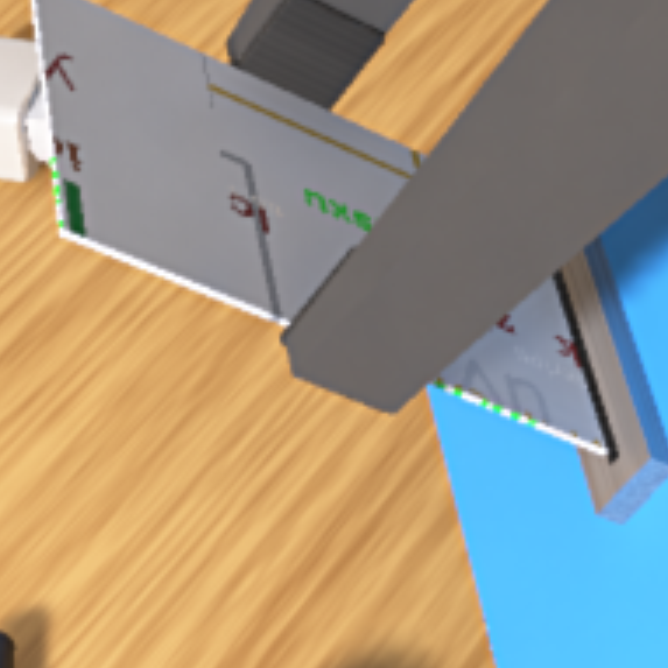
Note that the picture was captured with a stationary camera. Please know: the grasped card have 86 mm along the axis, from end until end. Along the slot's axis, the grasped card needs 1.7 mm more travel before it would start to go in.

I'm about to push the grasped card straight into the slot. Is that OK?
Yes. It's lined up and straight, so guide it straight in.
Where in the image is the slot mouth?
[573, 328]
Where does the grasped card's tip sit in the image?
[565, 323]
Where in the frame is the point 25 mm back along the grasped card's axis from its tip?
[426, 263]
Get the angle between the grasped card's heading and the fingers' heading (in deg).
90
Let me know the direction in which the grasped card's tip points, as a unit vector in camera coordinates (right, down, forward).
[0.80, 0.31, 0.51]
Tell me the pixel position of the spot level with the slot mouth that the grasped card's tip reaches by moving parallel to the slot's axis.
[574, 327]
